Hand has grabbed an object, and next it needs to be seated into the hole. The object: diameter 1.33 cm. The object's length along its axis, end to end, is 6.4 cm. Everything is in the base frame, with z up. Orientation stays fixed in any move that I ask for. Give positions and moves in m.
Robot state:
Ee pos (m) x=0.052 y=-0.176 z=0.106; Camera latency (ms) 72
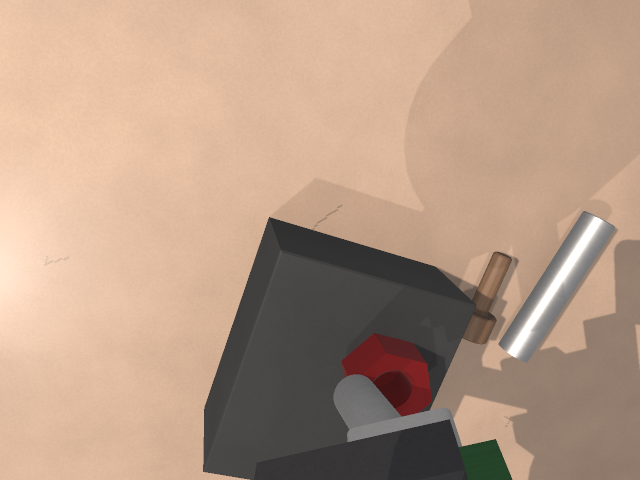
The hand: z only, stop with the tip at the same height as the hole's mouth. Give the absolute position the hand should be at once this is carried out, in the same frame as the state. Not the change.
x=0.052 y=-0.176 z=0.105
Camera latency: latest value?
72 ms
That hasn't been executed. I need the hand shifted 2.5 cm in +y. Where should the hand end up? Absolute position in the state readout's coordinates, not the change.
x=0.052 y=-0.151 z=0.106
